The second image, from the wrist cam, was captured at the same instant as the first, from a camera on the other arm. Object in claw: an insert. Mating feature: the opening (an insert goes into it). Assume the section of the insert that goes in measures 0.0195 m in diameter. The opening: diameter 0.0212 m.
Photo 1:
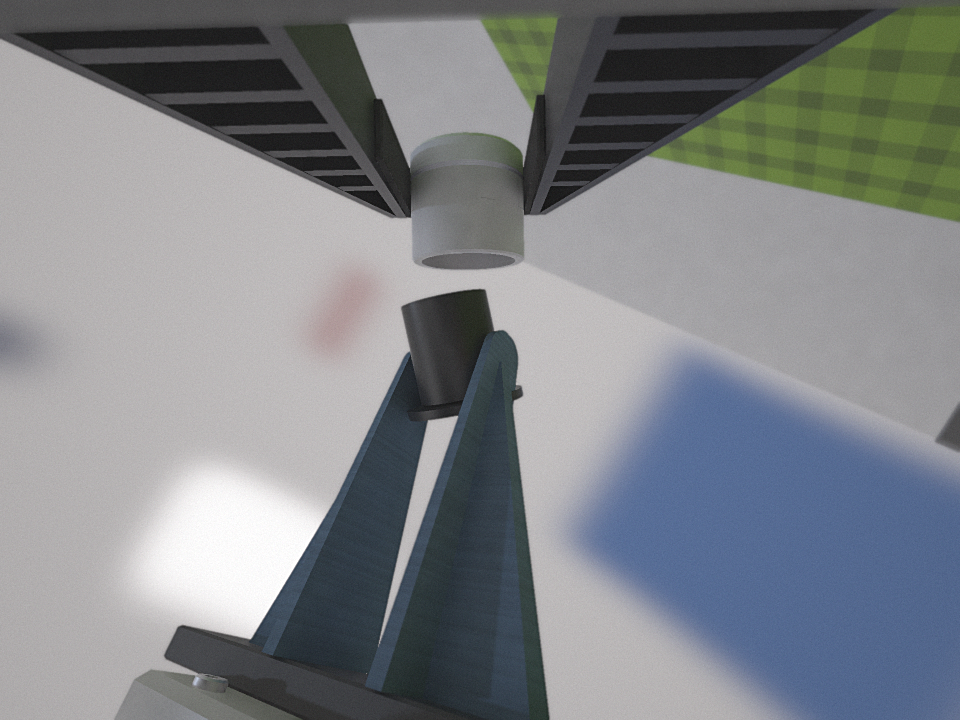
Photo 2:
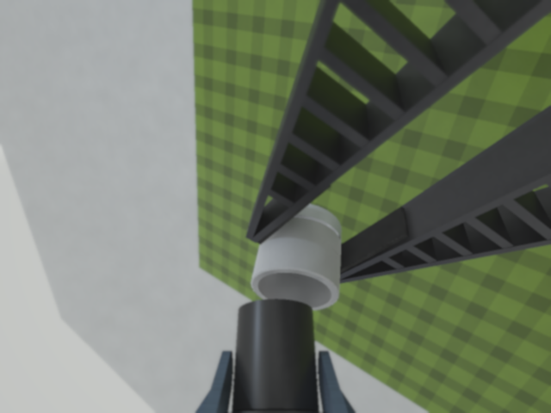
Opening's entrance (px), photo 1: x=468, y=262
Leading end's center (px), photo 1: x=443, y=299
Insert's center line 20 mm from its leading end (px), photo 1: x=462, y=386
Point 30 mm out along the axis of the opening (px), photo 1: x=471, y=393
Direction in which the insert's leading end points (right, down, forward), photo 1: [-0.21, -0.98, -0.02]
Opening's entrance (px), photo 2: x=294, y=291
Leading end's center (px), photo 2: x=275, y=311
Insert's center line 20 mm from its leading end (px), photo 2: x=275, y=400
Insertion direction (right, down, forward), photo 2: [0.16, -0.75, 0.65]
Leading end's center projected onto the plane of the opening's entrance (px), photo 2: x=280, y=282
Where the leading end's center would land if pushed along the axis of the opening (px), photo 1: x=442, y=261
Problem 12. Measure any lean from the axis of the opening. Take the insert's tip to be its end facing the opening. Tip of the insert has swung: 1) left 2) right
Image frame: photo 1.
1
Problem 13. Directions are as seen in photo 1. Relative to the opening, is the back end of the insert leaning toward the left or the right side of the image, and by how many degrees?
Toward the right side, 11 degrees
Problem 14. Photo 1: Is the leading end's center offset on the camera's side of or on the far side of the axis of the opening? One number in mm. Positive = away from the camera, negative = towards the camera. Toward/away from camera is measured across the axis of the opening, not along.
-1.0
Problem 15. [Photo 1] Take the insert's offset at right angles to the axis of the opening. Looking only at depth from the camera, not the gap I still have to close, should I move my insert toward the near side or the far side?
Toward the far side.
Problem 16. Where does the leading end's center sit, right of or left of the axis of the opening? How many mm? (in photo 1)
Left, 5.8 mm
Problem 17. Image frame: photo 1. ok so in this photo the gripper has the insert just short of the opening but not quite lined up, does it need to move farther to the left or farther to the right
farther to the right
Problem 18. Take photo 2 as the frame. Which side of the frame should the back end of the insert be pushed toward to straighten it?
Left
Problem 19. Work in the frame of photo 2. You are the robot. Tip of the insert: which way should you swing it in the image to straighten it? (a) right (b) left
a
